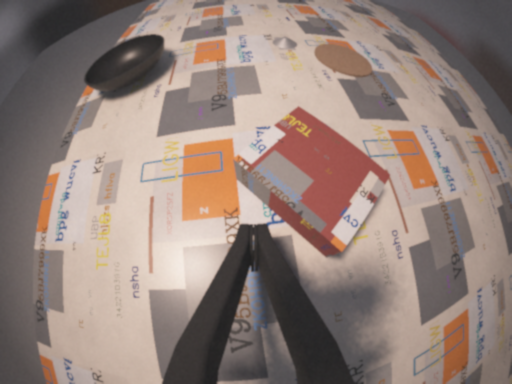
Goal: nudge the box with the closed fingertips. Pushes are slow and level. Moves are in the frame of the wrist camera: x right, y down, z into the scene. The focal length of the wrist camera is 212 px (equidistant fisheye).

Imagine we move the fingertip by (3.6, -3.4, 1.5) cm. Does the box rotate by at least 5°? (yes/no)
no
